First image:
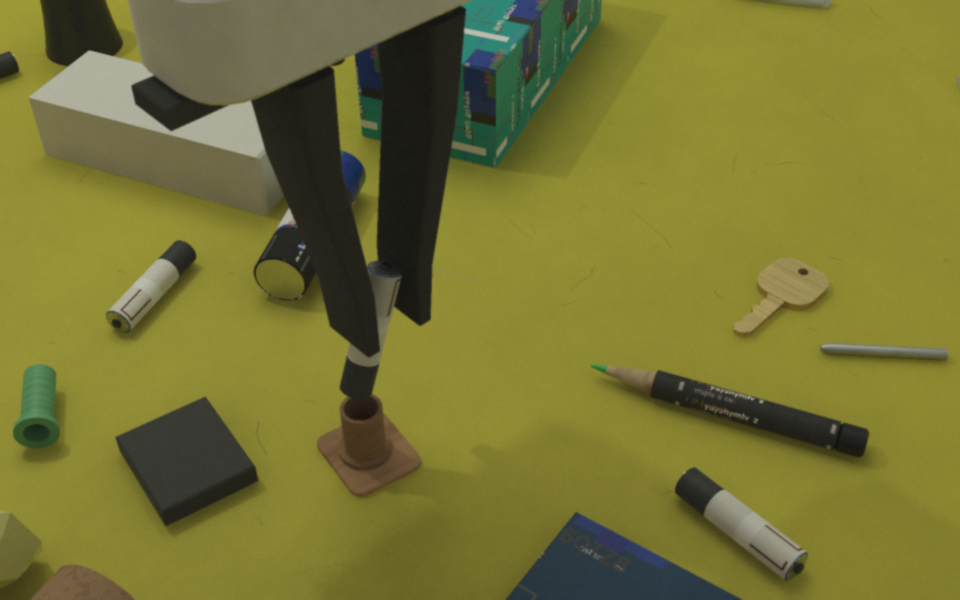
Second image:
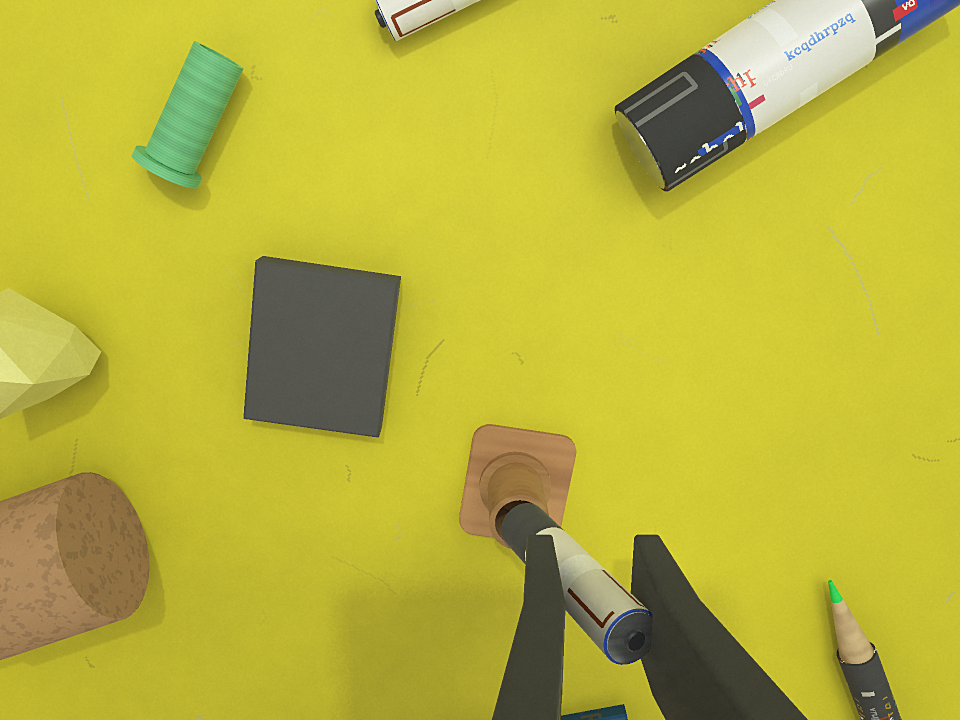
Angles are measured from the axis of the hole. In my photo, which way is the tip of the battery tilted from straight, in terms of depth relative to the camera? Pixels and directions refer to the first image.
Toward the camera
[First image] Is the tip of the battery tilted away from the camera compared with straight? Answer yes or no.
no
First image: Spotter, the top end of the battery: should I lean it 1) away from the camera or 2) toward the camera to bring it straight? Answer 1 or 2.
2
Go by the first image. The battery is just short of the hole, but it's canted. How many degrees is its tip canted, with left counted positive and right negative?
+17°
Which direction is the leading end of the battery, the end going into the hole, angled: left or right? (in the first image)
left
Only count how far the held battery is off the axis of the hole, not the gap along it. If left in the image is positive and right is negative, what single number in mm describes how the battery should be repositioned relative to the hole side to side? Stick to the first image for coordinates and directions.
-1 mm
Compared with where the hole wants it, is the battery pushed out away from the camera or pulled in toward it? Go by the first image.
Pushed out
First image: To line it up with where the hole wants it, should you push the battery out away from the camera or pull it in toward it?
Pull in
